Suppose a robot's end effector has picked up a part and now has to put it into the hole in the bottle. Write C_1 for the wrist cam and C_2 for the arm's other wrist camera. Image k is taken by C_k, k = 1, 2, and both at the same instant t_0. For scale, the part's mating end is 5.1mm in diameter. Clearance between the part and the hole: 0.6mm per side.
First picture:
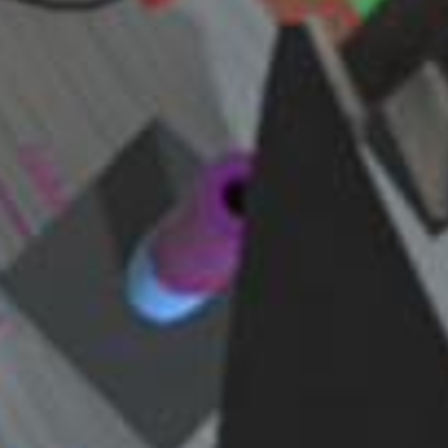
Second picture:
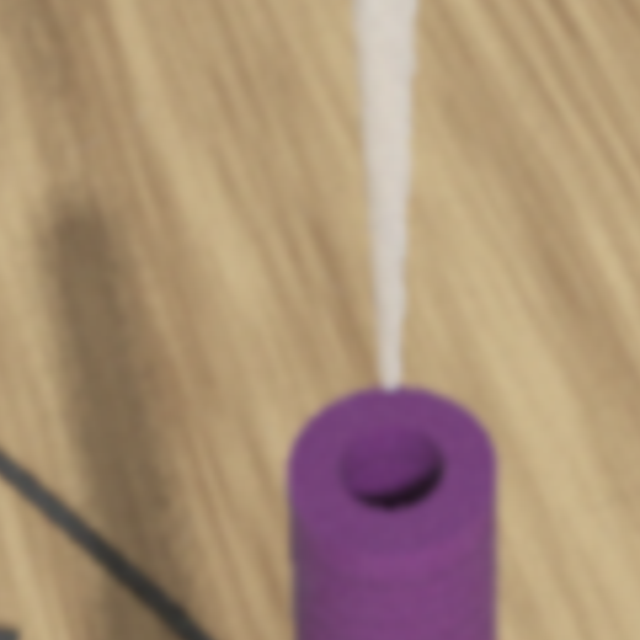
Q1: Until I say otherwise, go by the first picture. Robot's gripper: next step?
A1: It's lined up and straight, so slide it straight in.
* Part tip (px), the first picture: (249, 188)
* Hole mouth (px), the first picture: (243, 195)
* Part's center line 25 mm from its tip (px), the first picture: (278, 158)
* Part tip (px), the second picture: (389, 382)
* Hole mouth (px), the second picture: (392, 467)
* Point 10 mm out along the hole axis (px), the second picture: (389, 340)
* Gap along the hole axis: 6.6 mm
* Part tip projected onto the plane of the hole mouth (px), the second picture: (391, 466)
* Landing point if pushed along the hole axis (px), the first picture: (243, 195)
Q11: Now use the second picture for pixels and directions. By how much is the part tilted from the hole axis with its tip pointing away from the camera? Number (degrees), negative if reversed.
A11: 0
